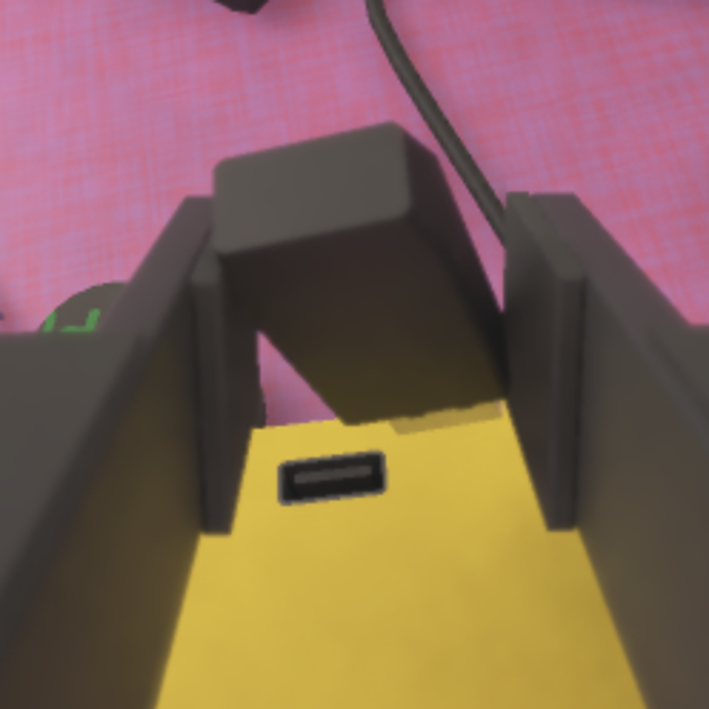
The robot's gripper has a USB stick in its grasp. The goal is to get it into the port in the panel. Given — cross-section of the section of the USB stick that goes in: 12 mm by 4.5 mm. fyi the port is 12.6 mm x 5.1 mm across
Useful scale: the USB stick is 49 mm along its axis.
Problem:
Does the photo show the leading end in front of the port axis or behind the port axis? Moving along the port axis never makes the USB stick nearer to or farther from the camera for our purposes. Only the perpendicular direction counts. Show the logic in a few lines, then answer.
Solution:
Leading end at (448, 408), port at (331, 477)
Gap along the axis ≈ 15.0 mm
Pushed straight in, it lands at (458, 475)
Its miss has a component of 29.1 px toward the viewer
Scale that way ≈ 7.18 px/mm
Offset = 29.1 / 7.18 = 4.1 mm
Answer: in front
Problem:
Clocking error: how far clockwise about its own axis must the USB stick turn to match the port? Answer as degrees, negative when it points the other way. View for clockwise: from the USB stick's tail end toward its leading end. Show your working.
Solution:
Across its leading end, its midline runs from (396, 417) to (500, 399)
Matched to the port, that would run from (396, 418) to (500, 398)
So it's rolled about 1° clockwise
Answer: -1
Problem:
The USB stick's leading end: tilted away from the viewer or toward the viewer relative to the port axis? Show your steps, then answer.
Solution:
If it were straight, the USB stick would be seen about 33° from end-on
It's seen about 23° from end-on
Its tail end leans 33 - 23 = 10° toward the viewer, so its leading end points away from the viewer
Answer: away
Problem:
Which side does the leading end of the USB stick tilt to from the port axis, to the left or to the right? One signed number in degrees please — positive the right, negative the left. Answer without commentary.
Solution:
+10
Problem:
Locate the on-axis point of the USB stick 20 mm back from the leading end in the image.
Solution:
(404, 339)
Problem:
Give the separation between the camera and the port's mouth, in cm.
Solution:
14.2 cm
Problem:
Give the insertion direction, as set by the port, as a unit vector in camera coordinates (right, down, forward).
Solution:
[0.14, 0.65, 0.74]
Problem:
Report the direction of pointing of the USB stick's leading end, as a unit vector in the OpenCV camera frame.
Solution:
[0.27, 0.46, 0.85]
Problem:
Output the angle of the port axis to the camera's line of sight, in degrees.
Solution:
31
